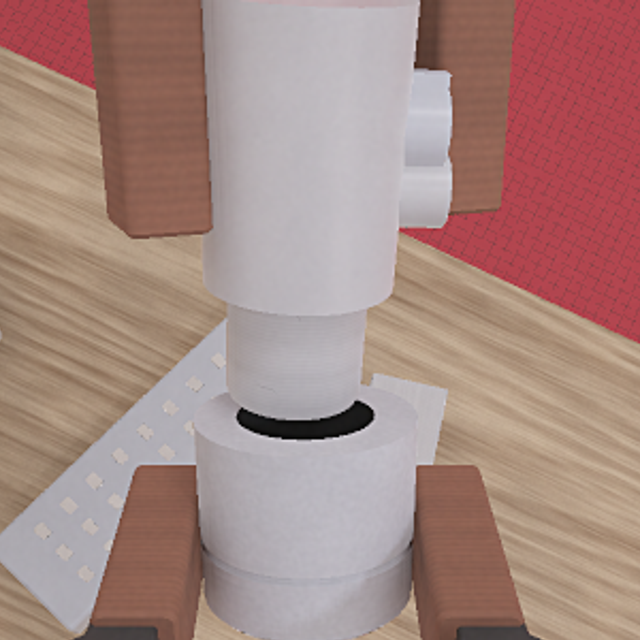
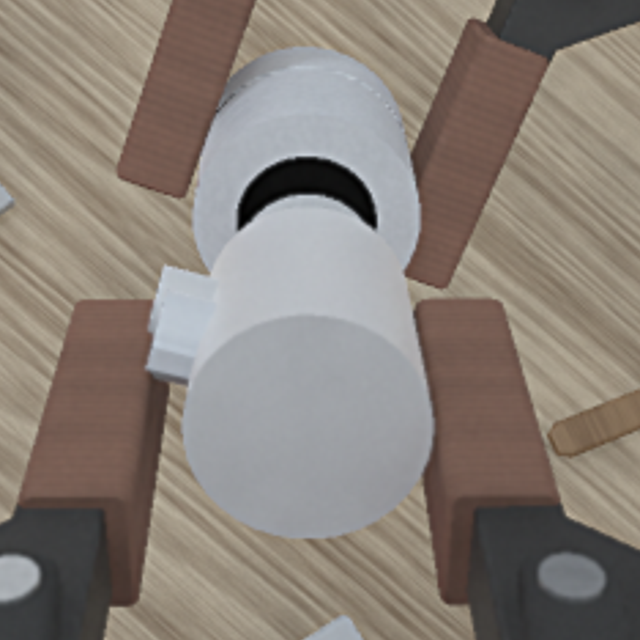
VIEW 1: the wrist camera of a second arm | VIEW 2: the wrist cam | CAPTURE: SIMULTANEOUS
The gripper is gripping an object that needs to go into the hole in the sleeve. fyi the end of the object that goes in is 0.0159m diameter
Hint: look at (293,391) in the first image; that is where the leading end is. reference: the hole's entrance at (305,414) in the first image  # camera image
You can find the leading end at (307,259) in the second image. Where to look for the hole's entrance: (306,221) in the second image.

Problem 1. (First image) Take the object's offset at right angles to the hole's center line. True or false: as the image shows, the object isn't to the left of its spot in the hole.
False
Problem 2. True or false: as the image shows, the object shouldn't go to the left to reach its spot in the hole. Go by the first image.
True
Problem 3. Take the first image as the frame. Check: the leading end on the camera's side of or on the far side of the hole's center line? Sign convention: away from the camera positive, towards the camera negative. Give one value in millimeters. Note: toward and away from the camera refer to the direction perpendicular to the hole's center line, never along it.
+3.7
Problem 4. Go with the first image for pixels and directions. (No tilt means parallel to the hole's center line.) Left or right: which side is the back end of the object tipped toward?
Right
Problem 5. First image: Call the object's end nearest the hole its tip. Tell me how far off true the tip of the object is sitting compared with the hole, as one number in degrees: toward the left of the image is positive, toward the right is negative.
3.2°
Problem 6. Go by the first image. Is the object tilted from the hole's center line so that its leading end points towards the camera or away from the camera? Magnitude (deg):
6.8° away
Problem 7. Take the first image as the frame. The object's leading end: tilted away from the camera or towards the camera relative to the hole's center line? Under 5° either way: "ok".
away
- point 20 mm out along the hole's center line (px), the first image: (303,239)
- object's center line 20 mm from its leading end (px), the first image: (300,223)
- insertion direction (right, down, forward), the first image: [0.01, 0.90, 0.43]
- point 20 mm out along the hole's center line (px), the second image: (309,309)
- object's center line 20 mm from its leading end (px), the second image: (307,327)
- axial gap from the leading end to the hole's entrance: 1.6 mm
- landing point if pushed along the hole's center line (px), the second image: (306,252)
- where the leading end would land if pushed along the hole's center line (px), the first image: (293,404)
